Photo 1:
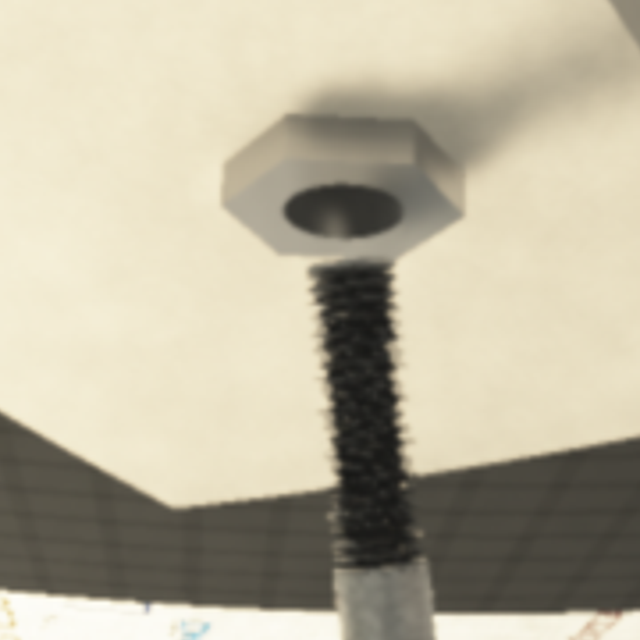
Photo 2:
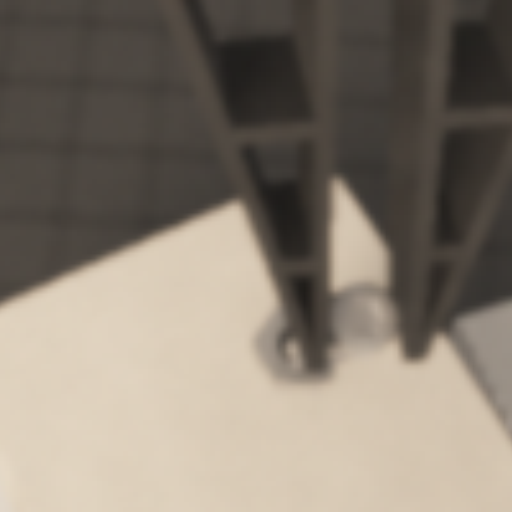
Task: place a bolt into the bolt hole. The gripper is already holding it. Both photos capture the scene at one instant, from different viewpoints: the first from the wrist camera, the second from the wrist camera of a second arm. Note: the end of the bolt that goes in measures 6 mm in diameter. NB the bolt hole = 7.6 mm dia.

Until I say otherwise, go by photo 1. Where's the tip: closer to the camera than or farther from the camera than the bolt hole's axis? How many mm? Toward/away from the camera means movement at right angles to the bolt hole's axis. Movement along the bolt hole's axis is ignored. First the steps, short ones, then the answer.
Photo 1: tip at (350, 263), bolt hole at (343, 212)
Photo 2: tip at (306, 349), bolt hole at (301, 343)
Let g be the gap along the axis, d the offset away from photo 1's camera, and s the offset to the right in photo 1
s ≈ 0.4 mm
In photo 1 it looks 3.2 mm out along the axis: 0.89 g + 0.46 d = 3.2
In photo 2 it looks -0.7 mm out along the axis: 0.46 g - 0.87 d + 0.2 s = -0.7
Solving: g = 2.5 mm, d = 2.2 mm
=> farther, 2.2 mm
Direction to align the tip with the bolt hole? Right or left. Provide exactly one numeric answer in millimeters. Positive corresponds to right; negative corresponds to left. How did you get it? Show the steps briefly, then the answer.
Tip at (350, 263), bolt hole at (343, 212)
Gap along the axis ≈ 2.5 mm
Pushed straight in, it lands at (350, 228)
Its miss has a component of 7.1 px right
Scale that way ≈ 15.94 px/mm
Offset = 7.1 / 15.94 = 0.4 mm
=> -0.4
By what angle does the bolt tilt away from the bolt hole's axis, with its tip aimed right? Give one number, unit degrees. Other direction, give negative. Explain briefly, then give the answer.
Tip at (350, 263)
20 mm back along its center line: (381, 576)
If it were straight, that would be at (353, 566)
The difference has a component of 29.7 px right
At about 17.02 px/mm, that's 29.7 / 17.02 = 1.7 mm
Its tail end leans asin(1.7 / 20) = 5° that way, so its tip points left
=> -5
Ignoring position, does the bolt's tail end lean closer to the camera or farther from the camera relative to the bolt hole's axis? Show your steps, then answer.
If it were straight, the bolt would be seen about 64° from end-on
It's seen about 85° from end-on
Its tail end leans 85 - 64 = 21° farther from the camera, so its tip points closer to the camera
=> farther
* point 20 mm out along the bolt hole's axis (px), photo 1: (344, 515)
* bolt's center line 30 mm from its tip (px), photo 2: (351, 324)
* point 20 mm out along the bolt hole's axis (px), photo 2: (313, 278)
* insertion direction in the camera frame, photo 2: [-0.02, 0.40, 0.91]
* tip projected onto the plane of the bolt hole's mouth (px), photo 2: (304, 356)
